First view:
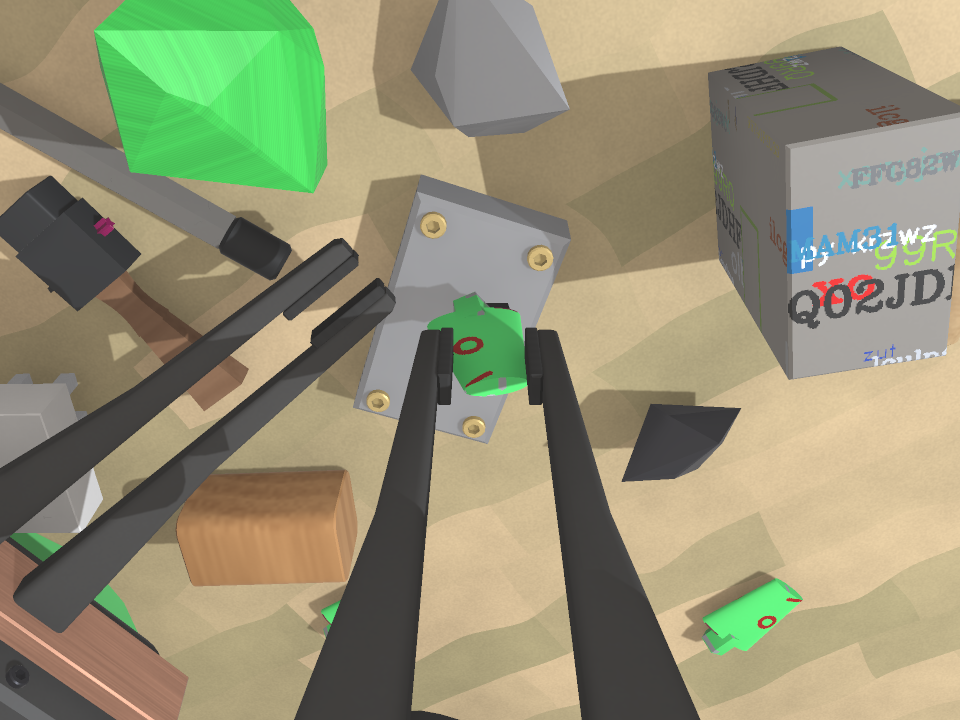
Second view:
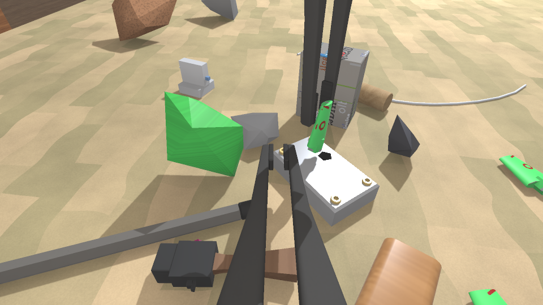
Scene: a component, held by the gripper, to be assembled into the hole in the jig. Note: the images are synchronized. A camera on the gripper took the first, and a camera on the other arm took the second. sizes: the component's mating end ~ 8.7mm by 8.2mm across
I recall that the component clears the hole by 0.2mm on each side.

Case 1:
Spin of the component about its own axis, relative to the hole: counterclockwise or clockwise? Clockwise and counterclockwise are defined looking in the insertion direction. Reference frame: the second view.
Counterclockwise

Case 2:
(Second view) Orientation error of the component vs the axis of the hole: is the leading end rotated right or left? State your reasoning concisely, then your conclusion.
Leading end at (314, 149)
30 mm back along its center line: (326, 105)
If it were straight, that would be at (319, 108)
The difference has a component of 5.8 px right
At about 1.79 px/mm, that's 5.8 / 1.79 = 3.2 mm
Its back end leans asin(3.2 / 30) = 6° that way, so its leading end points left
Final answer: Left

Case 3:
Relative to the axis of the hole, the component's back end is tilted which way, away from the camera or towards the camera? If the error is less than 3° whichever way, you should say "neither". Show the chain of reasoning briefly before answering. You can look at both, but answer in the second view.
If it were straight, the component would be seen about 51° from end-on
It's seen about 60° from end-on
Its back end leans 60 - 51 = 9° away from the camera, so its leading end points towards the camera
Final answer: Away

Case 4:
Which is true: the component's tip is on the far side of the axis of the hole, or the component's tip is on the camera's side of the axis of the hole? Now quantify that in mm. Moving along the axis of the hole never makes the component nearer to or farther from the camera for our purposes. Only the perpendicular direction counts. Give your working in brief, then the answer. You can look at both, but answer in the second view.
The second view: leading end at (314, 149), hole at (325, 156)
The first view: leading end at (469, 308), hole at (495, 317)
Let g be the gap along the axis, d the offset away from the second view's camera, and s the offset to the right in the second view
s ≈ -7.6 mm
In the second view it looks 2.8 mm out along the axis: 0.77 g + 0.64 d + 0.02 s = 2.8
In the first view it looks -5.8 mm across the axis (right is positive): 0.91 d + 0.41 s = -5.8
Solving: g = 6.3 mm, d = -2.9 mm
Final answer: Camera's side, 2.9 mm

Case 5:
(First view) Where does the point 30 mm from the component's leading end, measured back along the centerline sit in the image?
(495, 382)

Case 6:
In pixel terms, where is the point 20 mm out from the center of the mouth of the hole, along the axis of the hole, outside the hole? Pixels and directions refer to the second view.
(329, 130)

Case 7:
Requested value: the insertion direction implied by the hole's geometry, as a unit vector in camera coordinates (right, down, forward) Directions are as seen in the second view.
[-0.02, 0.77, 0.64]

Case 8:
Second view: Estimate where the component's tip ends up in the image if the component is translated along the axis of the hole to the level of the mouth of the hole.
(312, 157)

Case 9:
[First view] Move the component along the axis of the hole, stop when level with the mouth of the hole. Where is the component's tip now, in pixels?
(470, 296)

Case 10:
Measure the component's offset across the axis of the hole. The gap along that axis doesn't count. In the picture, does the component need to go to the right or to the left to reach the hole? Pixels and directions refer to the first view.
It needs to go to the right.

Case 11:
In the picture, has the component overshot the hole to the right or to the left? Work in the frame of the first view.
It has overshot to the left.
